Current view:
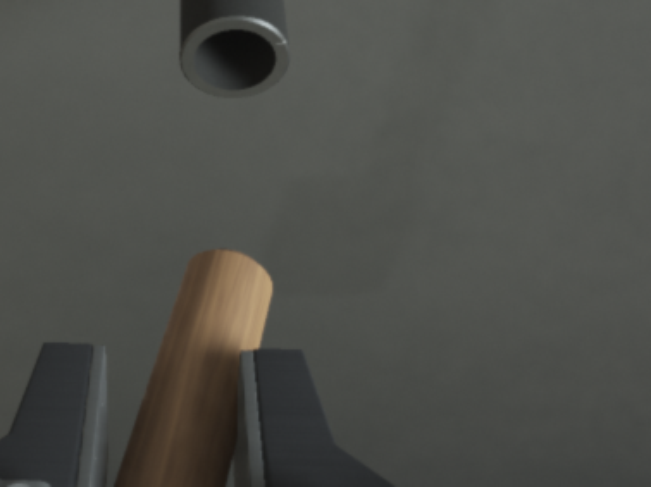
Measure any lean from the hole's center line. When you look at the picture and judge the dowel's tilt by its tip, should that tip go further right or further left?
The tip should go further left.
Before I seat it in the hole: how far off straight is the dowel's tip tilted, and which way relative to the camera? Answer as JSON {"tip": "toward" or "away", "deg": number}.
{"tip": "away", "deg": 4}
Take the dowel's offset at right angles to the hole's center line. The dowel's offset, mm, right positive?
-1.9 mm
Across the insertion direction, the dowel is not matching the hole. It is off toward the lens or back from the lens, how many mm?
Back from the lens, 15.3 mm.
